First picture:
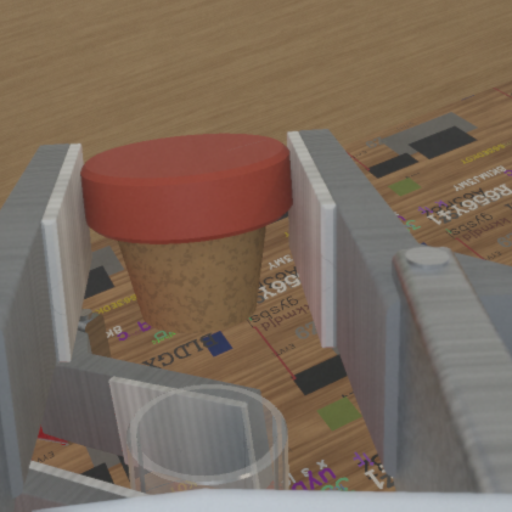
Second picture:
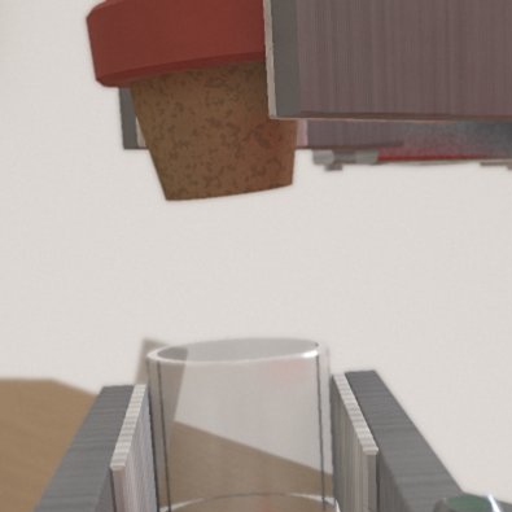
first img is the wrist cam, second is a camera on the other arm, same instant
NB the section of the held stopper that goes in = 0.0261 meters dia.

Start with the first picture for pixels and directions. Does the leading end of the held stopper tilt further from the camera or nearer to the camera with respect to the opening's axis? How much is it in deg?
6.2° nearer
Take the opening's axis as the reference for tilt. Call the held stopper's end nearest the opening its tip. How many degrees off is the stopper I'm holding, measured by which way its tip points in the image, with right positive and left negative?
2.4°
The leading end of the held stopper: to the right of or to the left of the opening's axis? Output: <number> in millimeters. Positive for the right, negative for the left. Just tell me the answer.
-0.1
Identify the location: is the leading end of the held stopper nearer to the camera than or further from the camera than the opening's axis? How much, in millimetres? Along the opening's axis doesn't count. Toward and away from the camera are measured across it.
0.1 mm nearer
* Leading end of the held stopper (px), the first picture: (199, 309)
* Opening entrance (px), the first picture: (206, 428)
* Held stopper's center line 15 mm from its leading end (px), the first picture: (191, 230)
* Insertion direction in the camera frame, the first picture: [0.06, 0.95, 0.30]
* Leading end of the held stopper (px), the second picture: (229, 192)
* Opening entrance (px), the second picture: (237, 348)
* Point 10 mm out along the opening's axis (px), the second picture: (233, 287)
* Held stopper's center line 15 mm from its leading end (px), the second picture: (216, 94)
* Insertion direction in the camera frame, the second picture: [0.06, 0.98, 0.18]
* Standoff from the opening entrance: 25.3 mm
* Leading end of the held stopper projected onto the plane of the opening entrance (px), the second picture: (238, 348)
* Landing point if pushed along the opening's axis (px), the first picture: (205, 428)
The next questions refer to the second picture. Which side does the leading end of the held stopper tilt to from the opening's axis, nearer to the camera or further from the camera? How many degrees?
5.4° further
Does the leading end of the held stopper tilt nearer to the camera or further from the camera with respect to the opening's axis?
Further
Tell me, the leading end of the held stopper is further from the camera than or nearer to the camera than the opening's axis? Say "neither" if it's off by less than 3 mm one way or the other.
neither
